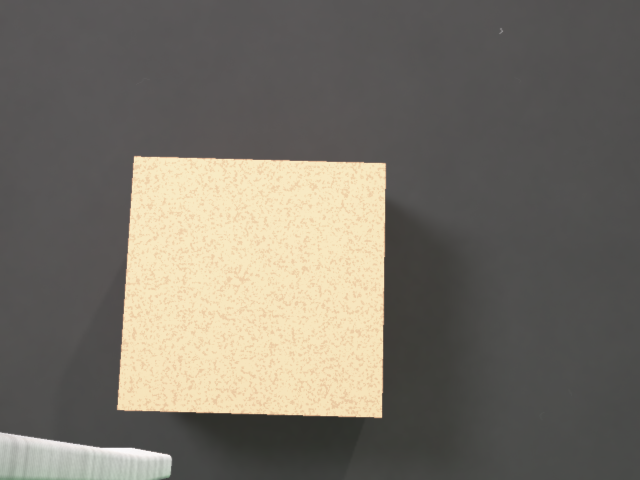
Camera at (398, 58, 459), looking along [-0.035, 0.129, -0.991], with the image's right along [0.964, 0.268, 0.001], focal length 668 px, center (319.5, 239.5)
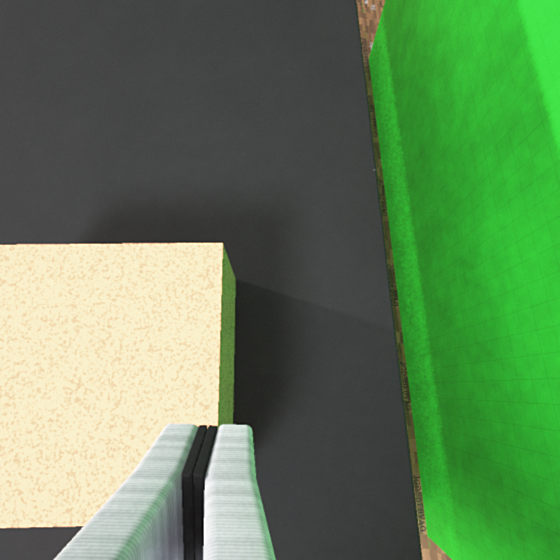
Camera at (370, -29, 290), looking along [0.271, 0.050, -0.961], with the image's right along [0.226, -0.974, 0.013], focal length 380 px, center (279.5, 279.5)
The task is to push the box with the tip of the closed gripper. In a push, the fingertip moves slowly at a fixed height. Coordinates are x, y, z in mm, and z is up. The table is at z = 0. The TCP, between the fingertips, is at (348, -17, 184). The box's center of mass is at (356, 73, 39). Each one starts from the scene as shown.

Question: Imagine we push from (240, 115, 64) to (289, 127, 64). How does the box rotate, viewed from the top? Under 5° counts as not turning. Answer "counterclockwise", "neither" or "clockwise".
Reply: clockwise

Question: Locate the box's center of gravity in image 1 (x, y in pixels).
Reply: (260, 287)

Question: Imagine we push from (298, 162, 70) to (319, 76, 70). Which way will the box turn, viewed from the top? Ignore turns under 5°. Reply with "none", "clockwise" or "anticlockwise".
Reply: anticlockwise

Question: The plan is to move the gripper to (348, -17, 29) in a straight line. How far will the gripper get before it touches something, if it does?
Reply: About 115 mm

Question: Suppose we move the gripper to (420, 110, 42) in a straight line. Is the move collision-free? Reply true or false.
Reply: false

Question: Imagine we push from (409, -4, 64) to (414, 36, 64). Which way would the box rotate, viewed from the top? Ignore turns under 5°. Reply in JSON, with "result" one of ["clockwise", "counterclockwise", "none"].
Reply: {"result": "counterclockwise"}

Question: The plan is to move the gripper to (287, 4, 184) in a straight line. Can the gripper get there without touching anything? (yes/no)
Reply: yes

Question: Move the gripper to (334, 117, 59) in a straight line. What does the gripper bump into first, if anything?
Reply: The box
